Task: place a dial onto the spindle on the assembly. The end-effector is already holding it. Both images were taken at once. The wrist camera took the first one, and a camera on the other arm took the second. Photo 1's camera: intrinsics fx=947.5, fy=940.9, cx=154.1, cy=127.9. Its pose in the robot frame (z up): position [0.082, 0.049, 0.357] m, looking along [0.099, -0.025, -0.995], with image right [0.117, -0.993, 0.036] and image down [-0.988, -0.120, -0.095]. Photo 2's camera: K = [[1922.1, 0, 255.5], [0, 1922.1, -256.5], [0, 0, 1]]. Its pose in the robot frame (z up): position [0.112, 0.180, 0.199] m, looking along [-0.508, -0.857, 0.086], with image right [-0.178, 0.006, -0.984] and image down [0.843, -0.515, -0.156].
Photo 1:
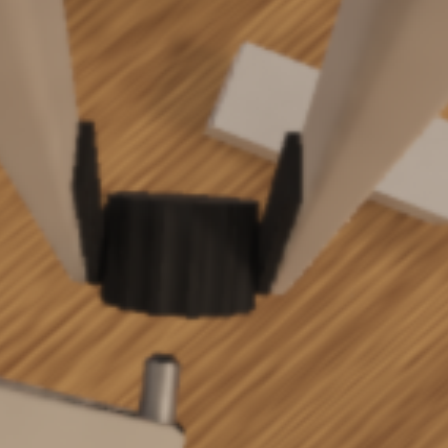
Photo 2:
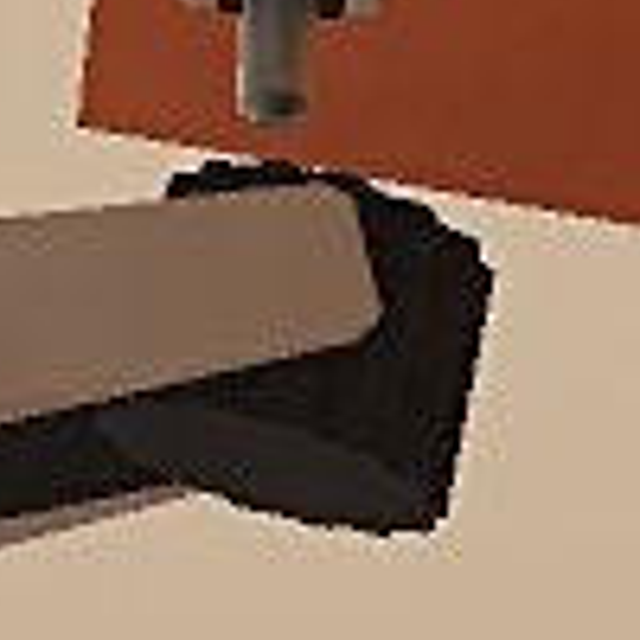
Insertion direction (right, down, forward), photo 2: [0.06, -0.86, 0.51]
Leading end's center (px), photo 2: (326, 236)
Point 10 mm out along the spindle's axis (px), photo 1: (170, 289)
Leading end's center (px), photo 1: (177, 303)
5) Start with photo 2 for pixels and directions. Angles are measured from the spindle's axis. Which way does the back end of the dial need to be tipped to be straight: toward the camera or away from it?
The back end needs to be tipped away from the camera.
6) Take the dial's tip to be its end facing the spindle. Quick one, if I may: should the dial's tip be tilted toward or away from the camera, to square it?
Toward
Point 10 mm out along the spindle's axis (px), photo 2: (266, 252)
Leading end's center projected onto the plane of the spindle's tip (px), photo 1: (171, 354)
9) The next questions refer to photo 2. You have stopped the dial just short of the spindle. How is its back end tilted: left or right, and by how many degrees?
Left, 12°
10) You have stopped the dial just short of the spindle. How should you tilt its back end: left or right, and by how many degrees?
Right, 12°
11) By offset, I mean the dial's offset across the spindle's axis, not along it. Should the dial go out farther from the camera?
No
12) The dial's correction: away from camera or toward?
Toward the camera.
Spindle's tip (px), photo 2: (273, 122)
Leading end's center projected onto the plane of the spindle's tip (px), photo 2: (330, 132)
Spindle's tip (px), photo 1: (163, 353)
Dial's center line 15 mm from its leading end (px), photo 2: (276, 434)
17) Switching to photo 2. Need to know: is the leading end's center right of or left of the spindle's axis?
Right
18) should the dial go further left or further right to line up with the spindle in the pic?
further left
